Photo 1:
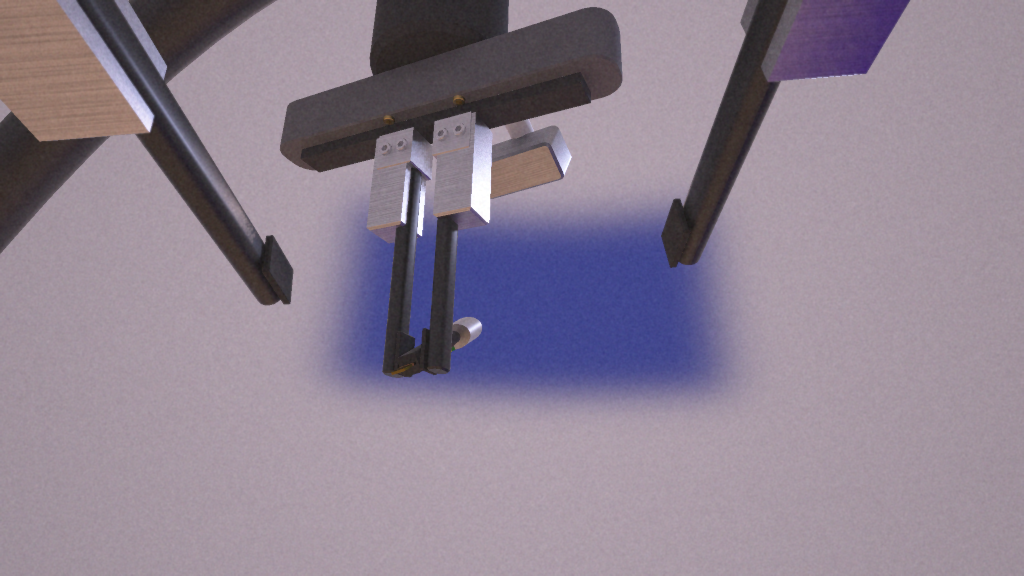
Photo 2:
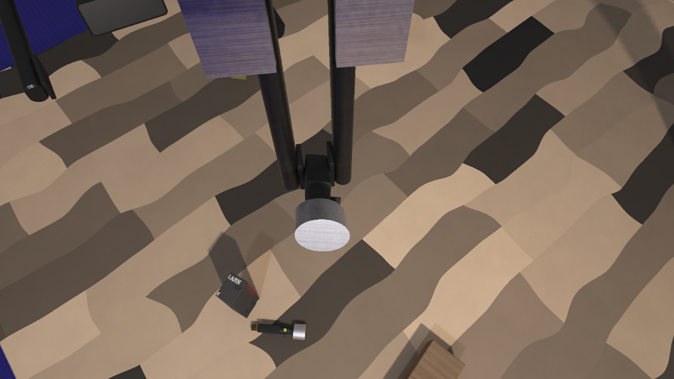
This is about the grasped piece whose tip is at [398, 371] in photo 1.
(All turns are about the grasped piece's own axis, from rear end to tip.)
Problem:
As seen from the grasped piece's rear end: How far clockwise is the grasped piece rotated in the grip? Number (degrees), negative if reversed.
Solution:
+11

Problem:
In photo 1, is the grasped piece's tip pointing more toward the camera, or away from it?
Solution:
toward

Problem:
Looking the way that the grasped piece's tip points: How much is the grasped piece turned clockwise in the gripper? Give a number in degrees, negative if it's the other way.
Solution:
+11
